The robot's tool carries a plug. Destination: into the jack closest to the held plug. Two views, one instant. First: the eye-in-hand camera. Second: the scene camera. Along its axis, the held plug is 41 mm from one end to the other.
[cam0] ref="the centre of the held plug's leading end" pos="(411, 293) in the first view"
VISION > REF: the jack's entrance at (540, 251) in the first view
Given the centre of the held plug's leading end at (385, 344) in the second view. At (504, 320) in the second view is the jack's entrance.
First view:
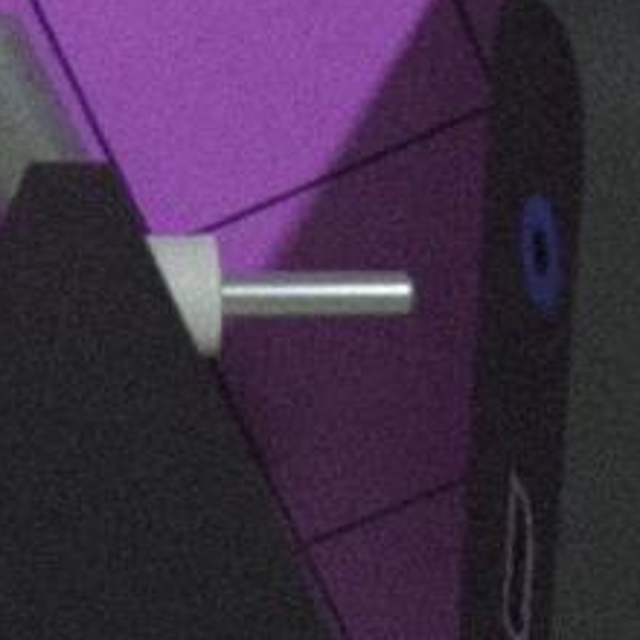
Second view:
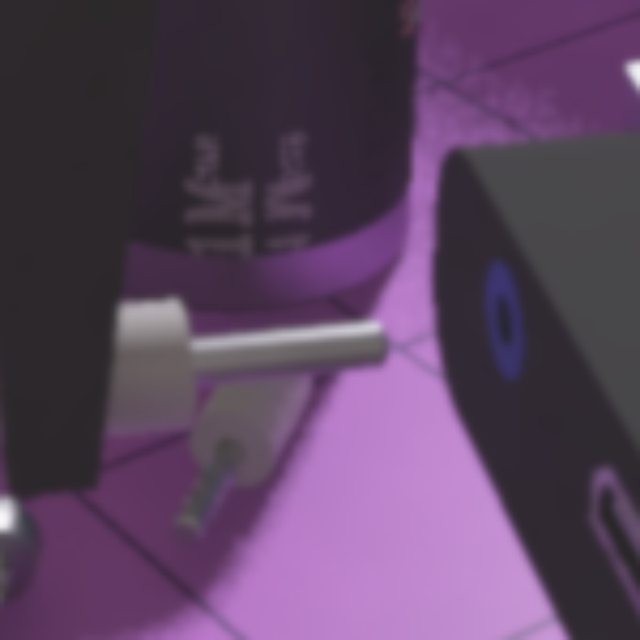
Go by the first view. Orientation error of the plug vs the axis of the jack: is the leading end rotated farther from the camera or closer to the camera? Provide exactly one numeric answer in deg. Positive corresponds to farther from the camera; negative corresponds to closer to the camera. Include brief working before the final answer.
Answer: If it were straight, the plug would be seen about 77° from end-on
It's seen about 77° from end-on
Its back end leans 77 - 77 = 0°
Answer: 0
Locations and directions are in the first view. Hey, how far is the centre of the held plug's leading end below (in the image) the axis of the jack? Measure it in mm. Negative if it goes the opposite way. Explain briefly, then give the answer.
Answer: Leading end at (411, 293), jack at (540, 251)
Gap along the axis ≈ 11.9 mm
Pushed straight in, it lands at (541, 292)
Its miss has a component of 40.8 px down in the image
Scale that way ≈ 11.21 px/mm
Offset = 40.8 / 11.21 = 3.6 mm
Answer: 3.6
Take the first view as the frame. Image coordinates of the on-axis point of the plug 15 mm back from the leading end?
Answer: (247, 294)
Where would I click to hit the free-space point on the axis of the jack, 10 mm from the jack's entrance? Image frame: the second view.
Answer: (395, 330)
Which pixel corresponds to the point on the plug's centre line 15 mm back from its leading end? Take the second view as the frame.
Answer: (216, 360)
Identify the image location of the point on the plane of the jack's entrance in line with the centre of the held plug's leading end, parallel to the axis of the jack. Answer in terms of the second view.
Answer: (517, 331)
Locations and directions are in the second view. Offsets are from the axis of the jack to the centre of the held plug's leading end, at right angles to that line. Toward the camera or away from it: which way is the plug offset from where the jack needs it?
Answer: Toward
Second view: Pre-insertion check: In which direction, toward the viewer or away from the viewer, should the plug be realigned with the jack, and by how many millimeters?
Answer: Away from the viewer, 3.5 mm
